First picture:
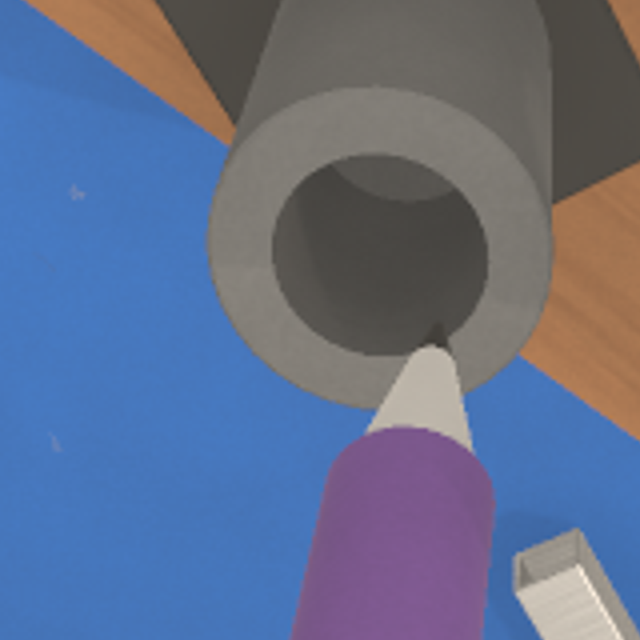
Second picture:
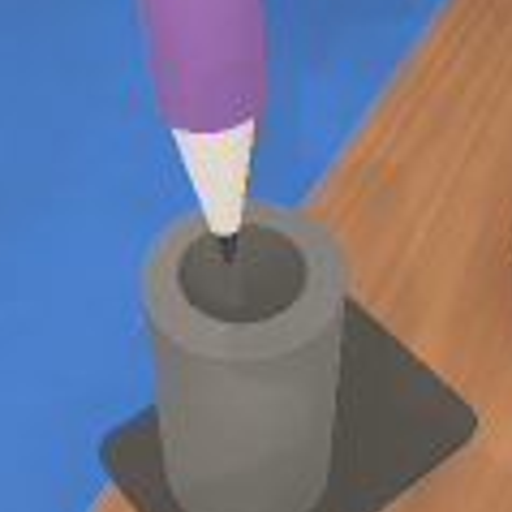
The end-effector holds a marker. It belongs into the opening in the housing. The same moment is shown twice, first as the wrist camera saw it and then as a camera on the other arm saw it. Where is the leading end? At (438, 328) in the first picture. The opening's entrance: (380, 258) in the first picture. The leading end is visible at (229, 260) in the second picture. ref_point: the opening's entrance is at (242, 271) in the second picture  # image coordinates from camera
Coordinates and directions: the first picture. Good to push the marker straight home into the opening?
No. Tilt the marker's tail end 3.0° to the near side, pivoting on its leading end. Move the marker 6.0 mm left. Then slide it straight in.
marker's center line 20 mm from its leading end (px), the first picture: (419, 439)
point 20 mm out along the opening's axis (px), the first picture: (365, 349)
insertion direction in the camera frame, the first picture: [-0.05, -0.56, 0.82]
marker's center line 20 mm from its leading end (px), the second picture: (216, 156)
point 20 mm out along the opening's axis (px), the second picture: (239, 179)
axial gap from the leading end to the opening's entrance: 9.6 mm
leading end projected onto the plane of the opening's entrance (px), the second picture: (231, 302)
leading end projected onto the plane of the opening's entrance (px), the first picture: (442, 285)
